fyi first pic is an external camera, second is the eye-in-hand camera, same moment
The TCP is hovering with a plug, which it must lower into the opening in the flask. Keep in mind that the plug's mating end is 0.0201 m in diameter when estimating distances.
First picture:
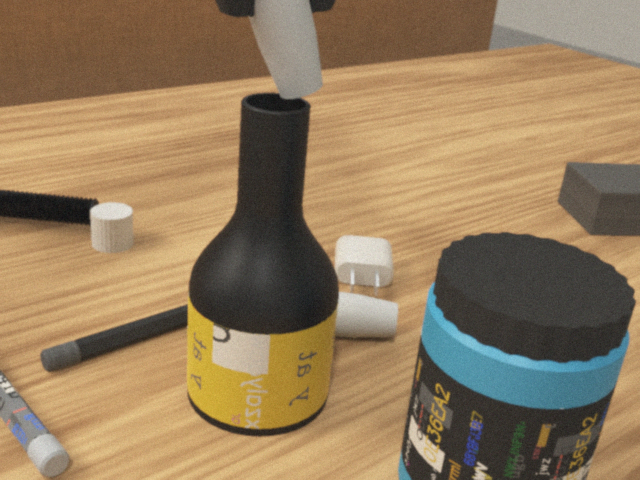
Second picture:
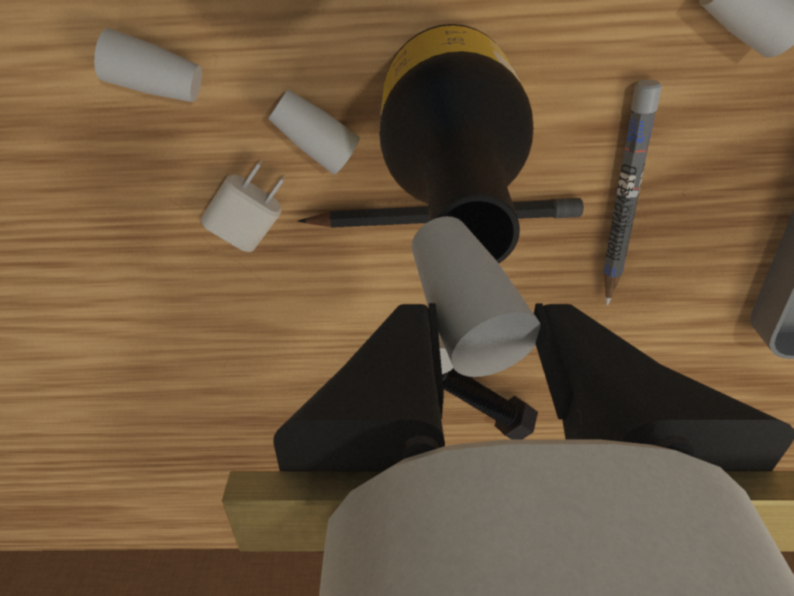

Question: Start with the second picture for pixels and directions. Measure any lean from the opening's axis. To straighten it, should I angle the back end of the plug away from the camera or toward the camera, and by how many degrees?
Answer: Toward the camera, 12 degrees
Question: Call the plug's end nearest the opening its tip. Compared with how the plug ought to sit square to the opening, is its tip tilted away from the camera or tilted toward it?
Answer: Toward it
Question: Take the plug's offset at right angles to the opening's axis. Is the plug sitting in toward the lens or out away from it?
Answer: in
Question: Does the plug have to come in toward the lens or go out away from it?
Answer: out
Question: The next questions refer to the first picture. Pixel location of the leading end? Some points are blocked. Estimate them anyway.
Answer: (301, 89)
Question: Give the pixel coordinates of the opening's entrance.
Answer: (276, 102)
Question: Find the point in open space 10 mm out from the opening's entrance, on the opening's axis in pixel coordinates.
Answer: (278, 73)
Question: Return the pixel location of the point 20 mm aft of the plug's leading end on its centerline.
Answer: (286, 34)
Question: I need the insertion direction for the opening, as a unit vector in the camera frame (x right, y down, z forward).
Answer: [-0.09, 0.89, 0.45]
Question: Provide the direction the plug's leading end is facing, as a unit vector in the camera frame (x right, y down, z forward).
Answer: [0.25, 0.84, 0.48]
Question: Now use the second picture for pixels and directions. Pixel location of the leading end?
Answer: (439, 240)
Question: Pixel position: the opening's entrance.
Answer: (475, 235)
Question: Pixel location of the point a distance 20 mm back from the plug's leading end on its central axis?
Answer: (467, 292)
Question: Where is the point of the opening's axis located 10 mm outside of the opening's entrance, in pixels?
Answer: (479, 255)
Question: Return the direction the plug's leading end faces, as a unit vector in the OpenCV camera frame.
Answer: [-0.29, -0.70, 0.66]
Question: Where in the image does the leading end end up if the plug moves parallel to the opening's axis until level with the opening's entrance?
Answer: (438, 233)
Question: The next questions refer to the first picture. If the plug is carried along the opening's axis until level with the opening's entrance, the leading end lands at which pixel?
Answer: (300, 99)
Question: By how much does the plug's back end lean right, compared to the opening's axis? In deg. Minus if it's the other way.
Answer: -20
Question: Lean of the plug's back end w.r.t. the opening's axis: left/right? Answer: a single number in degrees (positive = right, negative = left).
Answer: -20
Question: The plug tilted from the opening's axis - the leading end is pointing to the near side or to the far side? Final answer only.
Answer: far side
